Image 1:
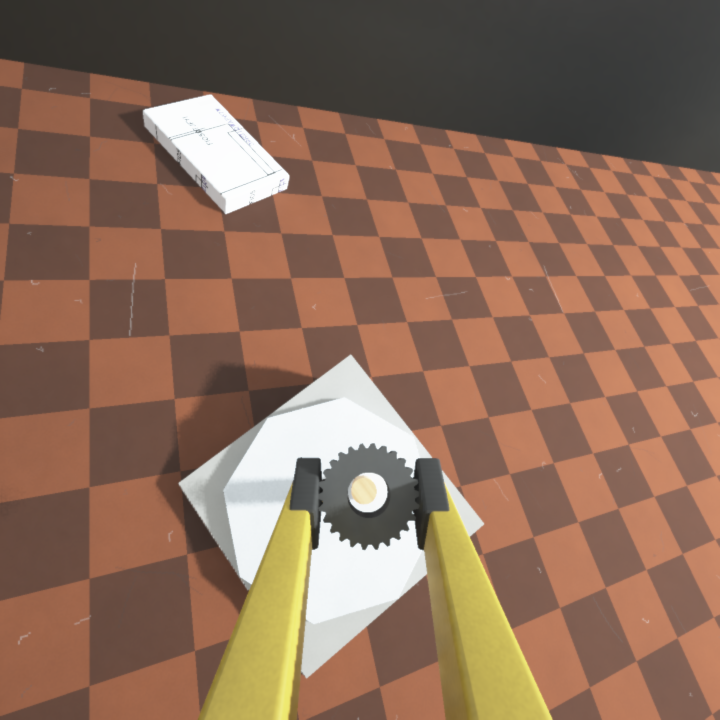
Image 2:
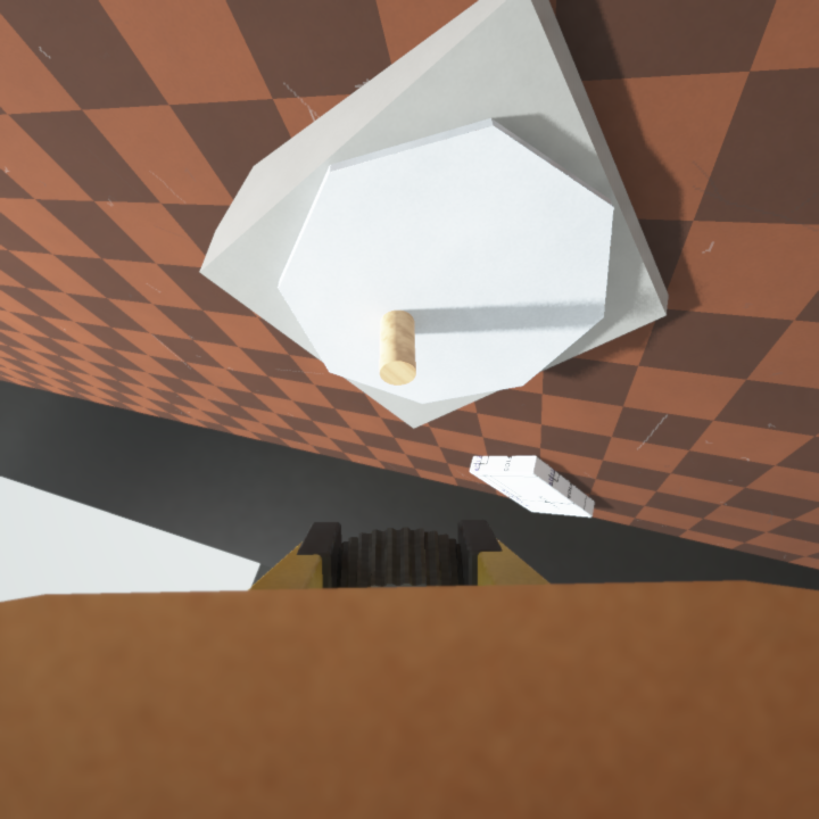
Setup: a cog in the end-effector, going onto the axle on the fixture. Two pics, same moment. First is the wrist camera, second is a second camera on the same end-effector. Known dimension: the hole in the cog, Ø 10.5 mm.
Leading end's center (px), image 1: (367, 491)
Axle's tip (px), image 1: (364, 491)
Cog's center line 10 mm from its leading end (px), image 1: (368, 495)
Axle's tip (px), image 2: (397, 373)
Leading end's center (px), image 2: (400, 551)
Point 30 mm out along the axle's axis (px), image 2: (399, 477)
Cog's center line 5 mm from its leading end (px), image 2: (400, 575)
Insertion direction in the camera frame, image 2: [-0.02, -0.80, 0.60]
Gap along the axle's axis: 44.9 mm
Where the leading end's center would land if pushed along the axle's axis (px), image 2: (398, 383)
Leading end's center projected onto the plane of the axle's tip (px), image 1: (364, 480)
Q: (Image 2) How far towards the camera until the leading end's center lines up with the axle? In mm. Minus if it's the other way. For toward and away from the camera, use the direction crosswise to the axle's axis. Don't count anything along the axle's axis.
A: 3.9
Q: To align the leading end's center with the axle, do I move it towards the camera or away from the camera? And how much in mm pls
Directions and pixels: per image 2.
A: 3.9 mm towards
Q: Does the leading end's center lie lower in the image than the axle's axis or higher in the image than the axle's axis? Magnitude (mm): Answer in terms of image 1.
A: 3.9 mm higher
